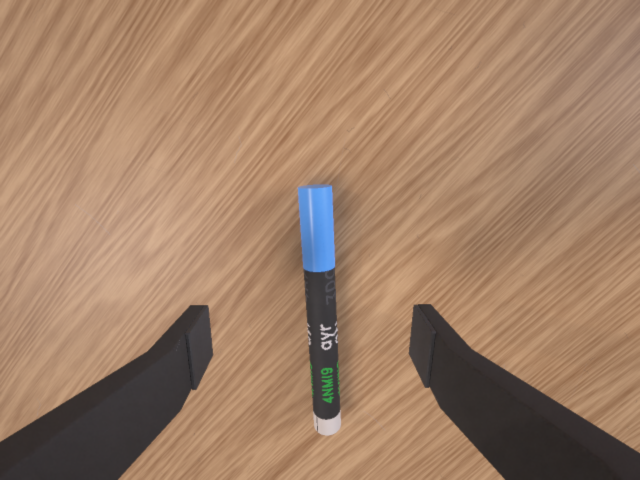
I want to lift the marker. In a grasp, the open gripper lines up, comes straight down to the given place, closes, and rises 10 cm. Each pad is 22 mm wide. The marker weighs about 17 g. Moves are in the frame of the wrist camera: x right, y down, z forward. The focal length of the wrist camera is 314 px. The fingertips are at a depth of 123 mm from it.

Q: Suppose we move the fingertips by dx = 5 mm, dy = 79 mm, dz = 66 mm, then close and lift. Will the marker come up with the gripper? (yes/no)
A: yes
